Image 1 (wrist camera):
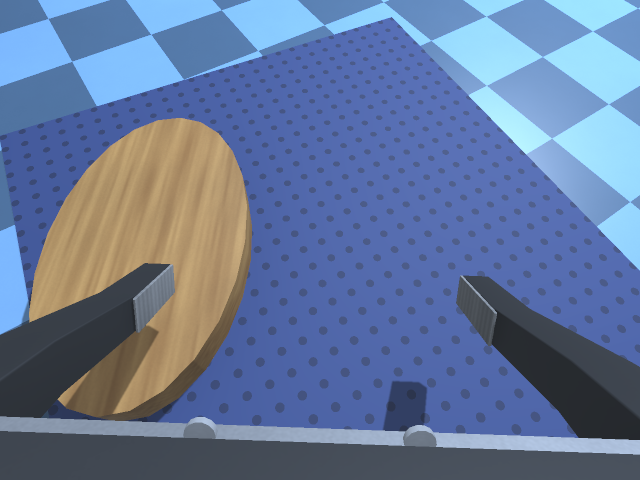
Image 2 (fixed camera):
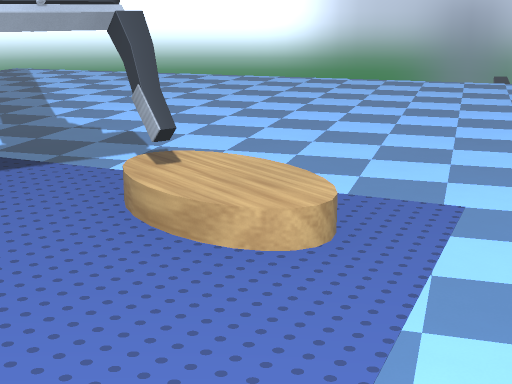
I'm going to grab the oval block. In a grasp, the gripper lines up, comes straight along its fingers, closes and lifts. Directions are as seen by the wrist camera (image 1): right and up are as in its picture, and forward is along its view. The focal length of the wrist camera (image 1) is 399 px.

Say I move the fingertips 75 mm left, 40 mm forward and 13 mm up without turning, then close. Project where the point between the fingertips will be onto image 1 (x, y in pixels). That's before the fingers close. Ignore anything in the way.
(159, 246)

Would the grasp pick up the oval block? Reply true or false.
true

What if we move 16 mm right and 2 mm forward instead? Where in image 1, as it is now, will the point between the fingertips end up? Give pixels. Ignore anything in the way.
(359, 283)

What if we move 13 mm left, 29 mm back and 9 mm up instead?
(270, 264)

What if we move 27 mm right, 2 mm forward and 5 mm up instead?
(388, 271)

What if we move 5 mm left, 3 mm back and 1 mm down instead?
(301, 286)

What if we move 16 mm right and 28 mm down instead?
(358, 360)

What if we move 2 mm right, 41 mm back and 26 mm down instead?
(321, 396)
